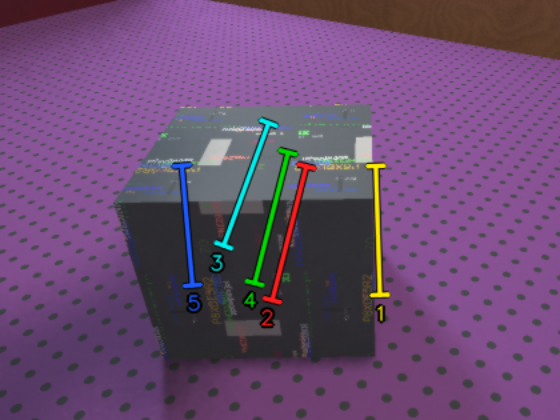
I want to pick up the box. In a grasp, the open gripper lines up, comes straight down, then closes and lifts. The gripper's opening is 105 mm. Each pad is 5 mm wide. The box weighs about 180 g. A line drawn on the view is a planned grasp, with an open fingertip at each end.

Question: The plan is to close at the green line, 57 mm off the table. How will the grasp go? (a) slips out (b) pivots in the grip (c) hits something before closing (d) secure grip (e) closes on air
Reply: d
